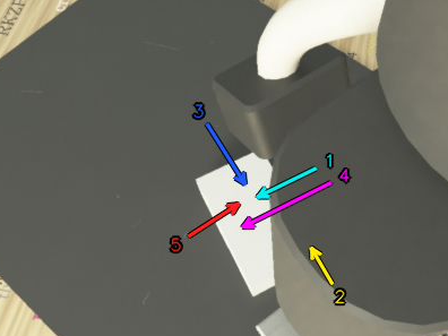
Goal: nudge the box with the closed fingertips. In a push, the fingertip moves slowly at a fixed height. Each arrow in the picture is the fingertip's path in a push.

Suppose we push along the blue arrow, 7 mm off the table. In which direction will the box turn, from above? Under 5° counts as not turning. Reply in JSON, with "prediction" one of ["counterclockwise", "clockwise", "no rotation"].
{"prediction": "no rotation"}
